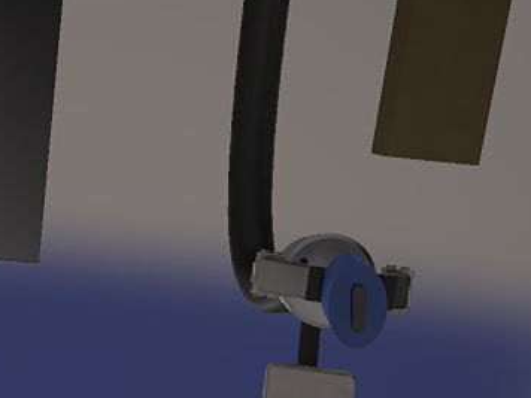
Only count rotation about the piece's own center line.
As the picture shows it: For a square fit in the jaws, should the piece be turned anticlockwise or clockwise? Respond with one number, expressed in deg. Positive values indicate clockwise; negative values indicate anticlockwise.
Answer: 9
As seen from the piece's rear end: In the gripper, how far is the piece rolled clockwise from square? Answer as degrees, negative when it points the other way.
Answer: 9
